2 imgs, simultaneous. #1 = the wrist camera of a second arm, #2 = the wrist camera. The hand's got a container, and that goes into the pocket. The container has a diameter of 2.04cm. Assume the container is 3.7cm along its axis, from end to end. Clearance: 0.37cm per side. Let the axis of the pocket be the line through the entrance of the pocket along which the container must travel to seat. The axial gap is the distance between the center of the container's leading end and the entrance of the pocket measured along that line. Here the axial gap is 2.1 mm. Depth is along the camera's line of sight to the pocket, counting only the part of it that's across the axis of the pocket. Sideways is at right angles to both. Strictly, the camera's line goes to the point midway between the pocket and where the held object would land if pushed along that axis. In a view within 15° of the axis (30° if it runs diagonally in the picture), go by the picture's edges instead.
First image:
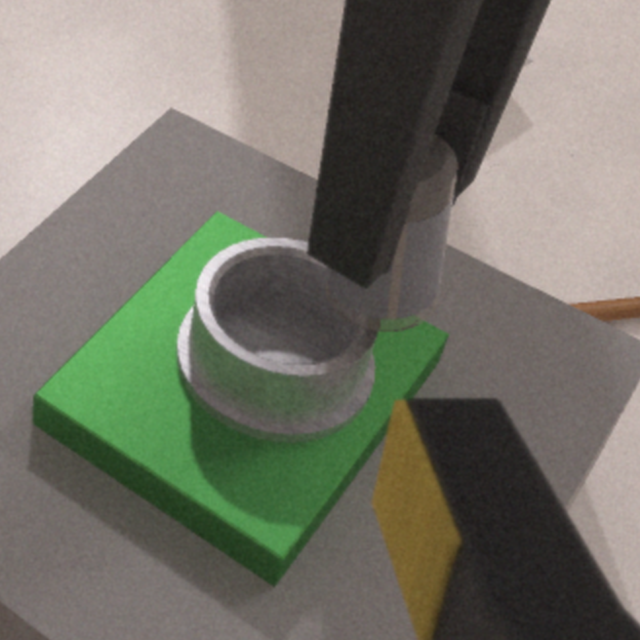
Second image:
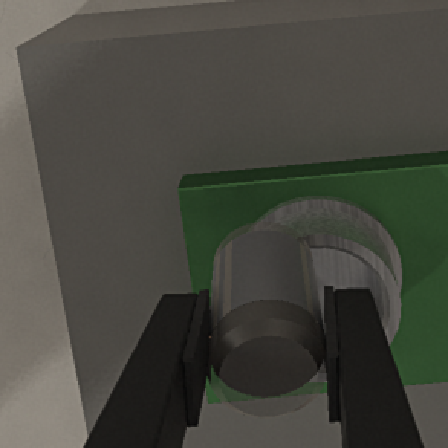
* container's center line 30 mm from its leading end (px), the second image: [267, 350]
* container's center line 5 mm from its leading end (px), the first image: [382, 280]
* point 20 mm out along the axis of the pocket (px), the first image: [304, 230]
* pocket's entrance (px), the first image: [287, 302]
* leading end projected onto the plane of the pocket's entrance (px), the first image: [378, 305]
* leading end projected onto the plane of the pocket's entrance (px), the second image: [263, 256]
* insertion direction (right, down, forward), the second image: [-0.02, -0.26, 0.97]
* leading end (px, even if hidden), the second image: [263, 260]
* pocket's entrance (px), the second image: [319, 310]

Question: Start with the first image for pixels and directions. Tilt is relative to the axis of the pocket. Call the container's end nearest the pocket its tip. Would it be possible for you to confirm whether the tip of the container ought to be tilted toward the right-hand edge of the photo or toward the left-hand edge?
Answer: It ought to be tilted toward the left-hand edge.
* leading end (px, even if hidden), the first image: [380, 298]

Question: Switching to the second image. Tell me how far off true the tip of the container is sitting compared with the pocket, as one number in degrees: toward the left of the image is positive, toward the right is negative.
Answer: 4.0°

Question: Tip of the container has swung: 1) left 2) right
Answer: 1
